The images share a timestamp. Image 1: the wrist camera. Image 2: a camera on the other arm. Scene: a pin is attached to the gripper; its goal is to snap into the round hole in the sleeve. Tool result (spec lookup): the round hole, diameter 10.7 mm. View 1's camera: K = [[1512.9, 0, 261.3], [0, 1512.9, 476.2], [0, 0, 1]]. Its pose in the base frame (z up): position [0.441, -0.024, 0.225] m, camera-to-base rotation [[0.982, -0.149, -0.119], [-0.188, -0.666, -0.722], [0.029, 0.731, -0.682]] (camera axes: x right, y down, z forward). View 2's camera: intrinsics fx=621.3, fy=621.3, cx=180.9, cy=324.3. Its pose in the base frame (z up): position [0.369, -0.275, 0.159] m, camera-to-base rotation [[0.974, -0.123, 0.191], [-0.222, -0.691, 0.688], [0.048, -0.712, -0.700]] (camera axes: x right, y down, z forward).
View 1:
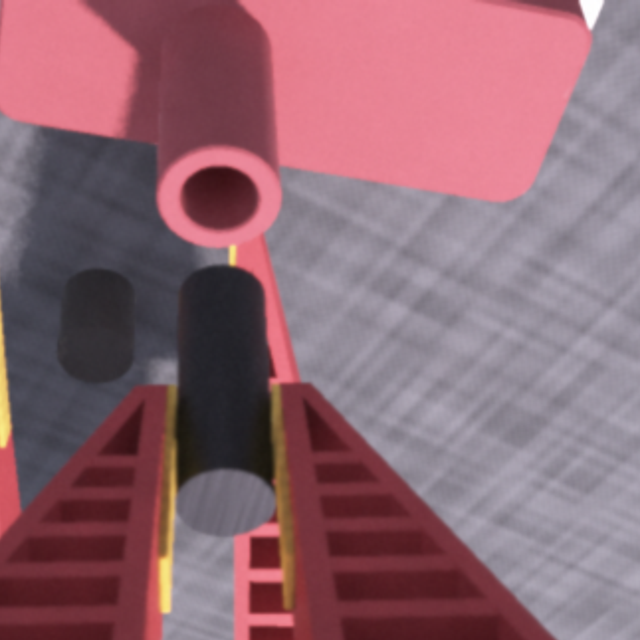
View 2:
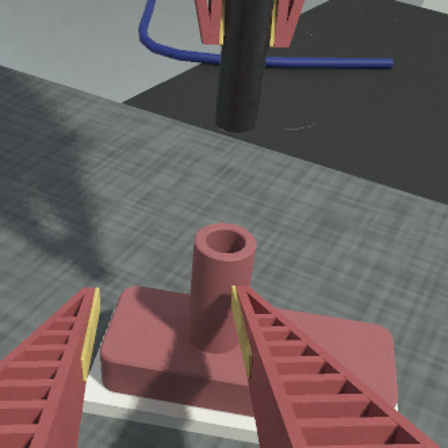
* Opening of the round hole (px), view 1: (219, 199)
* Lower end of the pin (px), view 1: (222, 298)
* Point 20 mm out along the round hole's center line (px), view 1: (220, 295)
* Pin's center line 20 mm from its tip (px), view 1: (224, 417)
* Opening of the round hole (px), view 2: (225, 240)
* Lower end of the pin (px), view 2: (235, 122)
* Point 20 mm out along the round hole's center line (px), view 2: (233, 175)
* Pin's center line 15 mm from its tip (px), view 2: (242, 61)
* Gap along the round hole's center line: 30.0 mm
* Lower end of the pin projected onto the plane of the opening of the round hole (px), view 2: (224, 223)
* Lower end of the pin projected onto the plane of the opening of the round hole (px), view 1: (219, 150)
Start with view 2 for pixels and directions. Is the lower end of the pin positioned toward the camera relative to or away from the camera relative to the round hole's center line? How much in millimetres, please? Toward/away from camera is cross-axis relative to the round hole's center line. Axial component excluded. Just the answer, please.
7.9 mm away
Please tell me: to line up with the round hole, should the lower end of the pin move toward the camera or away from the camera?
Toward
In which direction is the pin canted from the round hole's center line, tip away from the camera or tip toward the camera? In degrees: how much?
0.0°
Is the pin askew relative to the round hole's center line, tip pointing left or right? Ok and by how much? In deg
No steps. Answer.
0.0°
